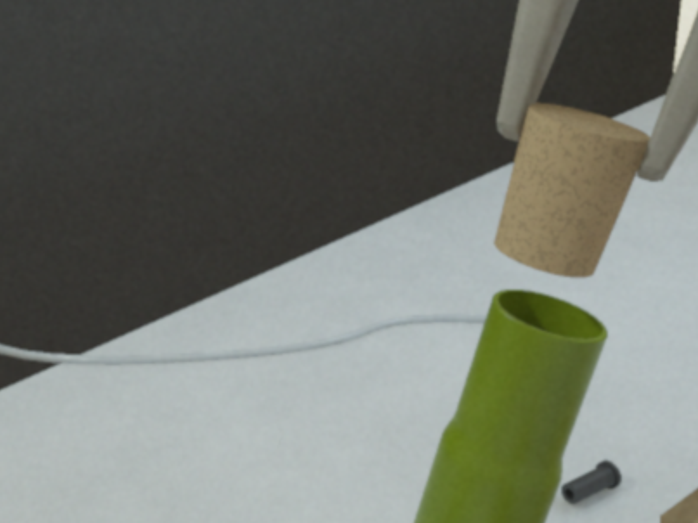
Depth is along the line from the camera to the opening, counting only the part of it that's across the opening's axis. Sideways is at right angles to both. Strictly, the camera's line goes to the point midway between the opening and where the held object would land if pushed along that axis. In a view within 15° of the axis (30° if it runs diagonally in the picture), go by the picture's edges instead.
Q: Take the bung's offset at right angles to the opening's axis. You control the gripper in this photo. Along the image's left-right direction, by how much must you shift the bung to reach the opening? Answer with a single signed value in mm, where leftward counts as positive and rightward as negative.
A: -6.3 mm
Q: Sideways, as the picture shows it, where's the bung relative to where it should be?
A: Too far left
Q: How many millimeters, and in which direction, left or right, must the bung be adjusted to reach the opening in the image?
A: 6.3 mm, right
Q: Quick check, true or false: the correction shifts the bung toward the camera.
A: False
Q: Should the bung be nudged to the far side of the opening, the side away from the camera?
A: Yes
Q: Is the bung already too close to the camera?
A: Yes
